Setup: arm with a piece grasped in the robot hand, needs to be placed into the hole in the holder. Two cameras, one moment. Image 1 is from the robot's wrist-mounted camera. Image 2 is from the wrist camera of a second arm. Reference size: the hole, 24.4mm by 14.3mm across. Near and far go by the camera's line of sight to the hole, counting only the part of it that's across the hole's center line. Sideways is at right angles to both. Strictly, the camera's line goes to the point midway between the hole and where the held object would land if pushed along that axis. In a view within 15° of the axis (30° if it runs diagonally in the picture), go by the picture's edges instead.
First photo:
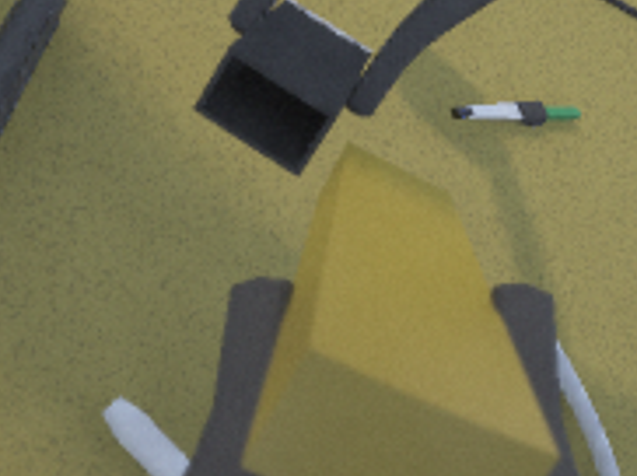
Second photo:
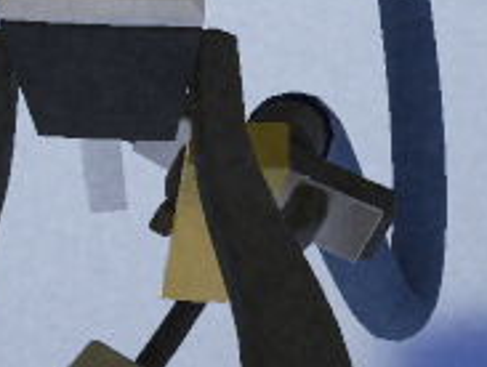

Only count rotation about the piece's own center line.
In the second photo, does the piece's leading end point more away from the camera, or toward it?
toward
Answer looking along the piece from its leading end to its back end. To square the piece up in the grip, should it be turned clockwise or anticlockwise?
clockwise
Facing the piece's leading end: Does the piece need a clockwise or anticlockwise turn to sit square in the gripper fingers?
clockwise
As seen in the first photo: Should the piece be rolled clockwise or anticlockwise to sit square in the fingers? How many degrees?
26° anticlockwise
